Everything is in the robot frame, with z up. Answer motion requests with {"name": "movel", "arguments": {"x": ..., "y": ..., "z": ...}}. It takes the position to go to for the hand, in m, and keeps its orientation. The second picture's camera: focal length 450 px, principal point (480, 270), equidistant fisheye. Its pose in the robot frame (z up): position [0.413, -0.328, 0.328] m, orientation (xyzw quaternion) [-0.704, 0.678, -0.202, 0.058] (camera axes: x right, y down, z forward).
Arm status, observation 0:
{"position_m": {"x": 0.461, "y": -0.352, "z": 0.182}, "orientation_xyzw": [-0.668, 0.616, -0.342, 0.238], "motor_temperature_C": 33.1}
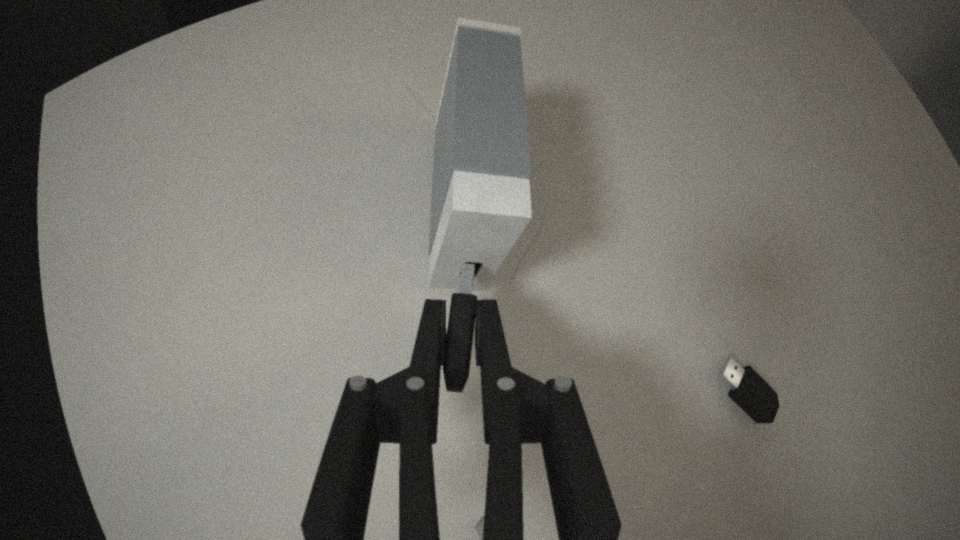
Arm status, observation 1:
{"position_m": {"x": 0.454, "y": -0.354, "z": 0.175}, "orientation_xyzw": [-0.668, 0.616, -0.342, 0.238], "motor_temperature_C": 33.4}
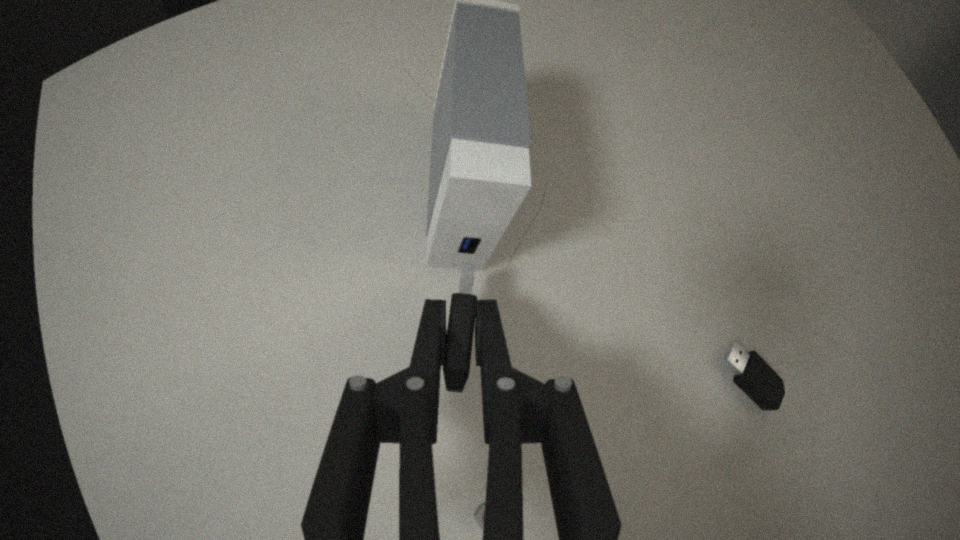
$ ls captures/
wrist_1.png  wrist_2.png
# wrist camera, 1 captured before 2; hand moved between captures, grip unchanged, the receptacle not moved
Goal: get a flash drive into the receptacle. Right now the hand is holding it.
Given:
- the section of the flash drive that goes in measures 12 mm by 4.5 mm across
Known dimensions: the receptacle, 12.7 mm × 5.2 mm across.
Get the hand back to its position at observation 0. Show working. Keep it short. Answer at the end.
Now at {"x": 0.454, "y": -0.354, "z": 0.175}
Move by {"x": 0.007, "y": 0.002, "z": 0.007}
x: 0.454 + 0.007 = 0.461
y: -0.354 + 0.002 = -0.352
z: 0.175 + 0.007 = 0.182
Final answer: {"name": "movel", "arguments": {"x": 0.461, "y": -0.352, "z": 0.182}}
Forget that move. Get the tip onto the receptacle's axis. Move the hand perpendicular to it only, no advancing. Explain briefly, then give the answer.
Now at {"x": 0.454, "y": -0.354, "z": 0.175}
Move by {"x": 0.000, "y": 0.000, "z": 0.004}
x: 0.454 + 0.000 = 0.454
y: -0.354 + 0.000 = -0.354
z: 0.175 + 0.004 = 0.179
Final answer: {"name": "movel", "arguments": {"x": 0.454, "y": -0.354, "z": 0.179}}
